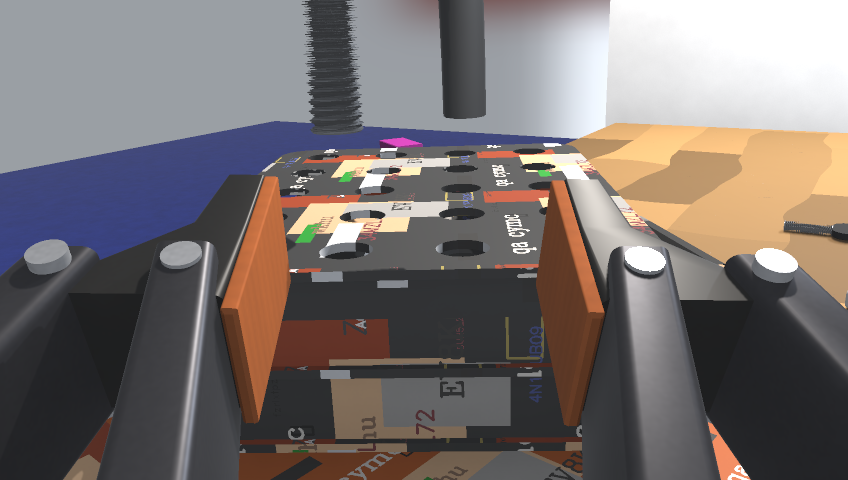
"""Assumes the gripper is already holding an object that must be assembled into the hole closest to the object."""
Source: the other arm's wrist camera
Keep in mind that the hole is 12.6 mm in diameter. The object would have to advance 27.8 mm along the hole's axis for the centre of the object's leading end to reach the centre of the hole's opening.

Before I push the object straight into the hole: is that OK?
Yes. It's lined up and straight, so push it straight in.
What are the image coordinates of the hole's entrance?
[346, 250]
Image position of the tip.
[337, 131]
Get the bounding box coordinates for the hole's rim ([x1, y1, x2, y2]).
[319, 242, 373, 259]
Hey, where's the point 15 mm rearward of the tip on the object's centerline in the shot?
[332, 61]
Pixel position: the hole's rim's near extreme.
[346, 259]
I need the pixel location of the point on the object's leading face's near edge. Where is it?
[337, 135]
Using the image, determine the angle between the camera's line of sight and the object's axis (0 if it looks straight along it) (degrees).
82
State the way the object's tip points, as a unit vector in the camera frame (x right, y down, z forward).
[0.03, 0.95, 0.30]
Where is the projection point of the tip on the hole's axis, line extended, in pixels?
[337, 131]
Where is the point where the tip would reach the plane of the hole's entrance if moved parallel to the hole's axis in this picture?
[346, 250]
